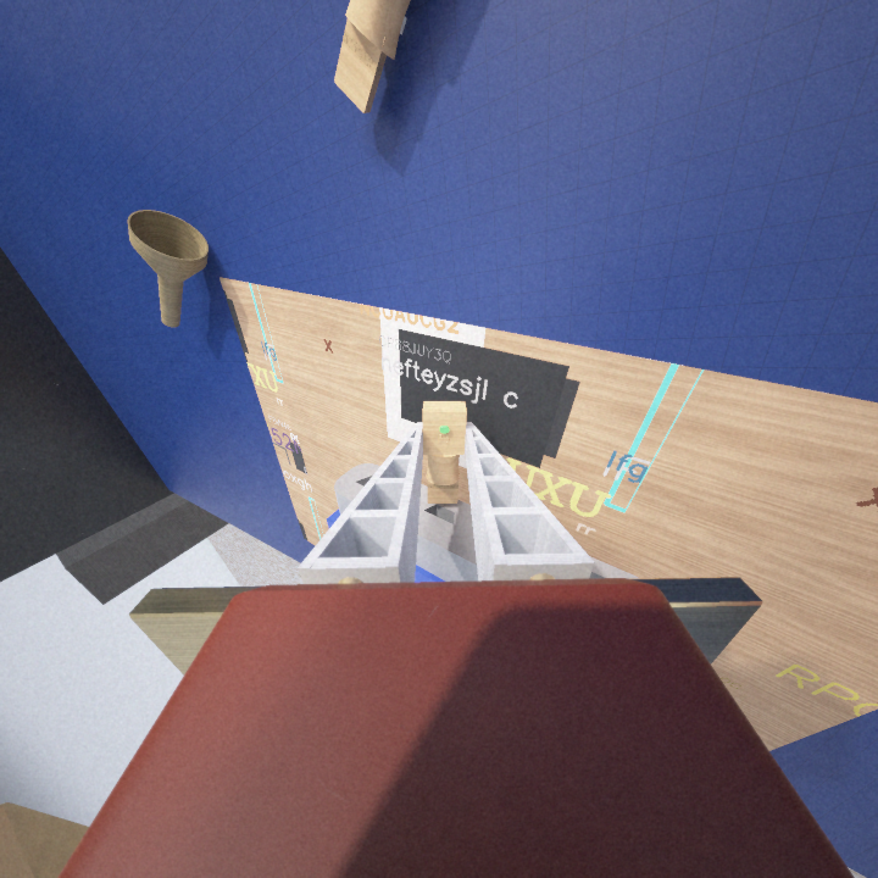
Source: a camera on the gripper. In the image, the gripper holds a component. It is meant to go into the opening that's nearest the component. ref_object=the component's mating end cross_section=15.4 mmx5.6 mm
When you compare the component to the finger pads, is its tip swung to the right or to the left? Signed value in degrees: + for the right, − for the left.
-2
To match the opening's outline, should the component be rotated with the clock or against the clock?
with
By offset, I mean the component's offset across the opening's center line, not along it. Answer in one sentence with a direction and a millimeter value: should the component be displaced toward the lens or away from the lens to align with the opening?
It should be displaced 5.2 mm toward the lens.
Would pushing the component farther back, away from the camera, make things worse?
Yes
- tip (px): [442, 499]
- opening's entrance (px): [441, 512]
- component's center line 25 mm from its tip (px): [443, 460]
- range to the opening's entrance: 16.1 cm
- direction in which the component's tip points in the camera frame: [-0.02, 0.86, 0.51]
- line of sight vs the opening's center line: 43 degrees
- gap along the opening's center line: 4.0 mm
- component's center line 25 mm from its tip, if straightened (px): [443, 462]
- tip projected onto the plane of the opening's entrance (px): [442, 505]
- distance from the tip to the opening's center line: 5.2 mm
